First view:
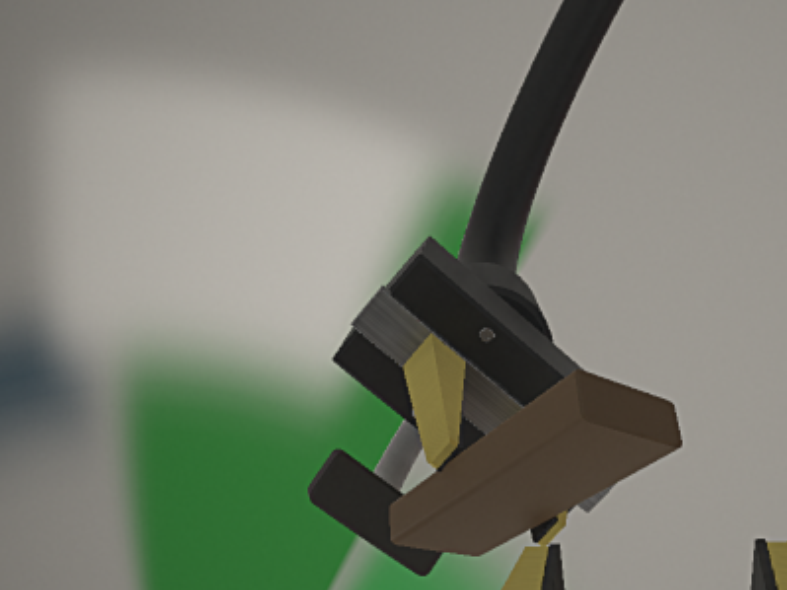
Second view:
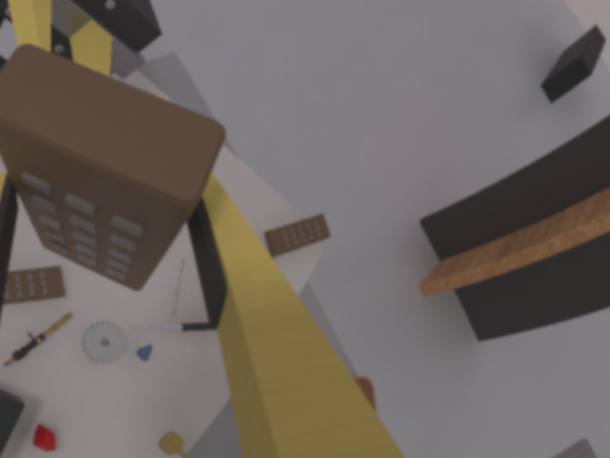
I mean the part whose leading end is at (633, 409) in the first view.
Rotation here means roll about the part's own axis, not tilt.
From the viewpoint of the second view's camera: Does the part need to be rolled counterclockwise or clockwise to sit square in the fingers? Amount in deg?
27° counterclockwise
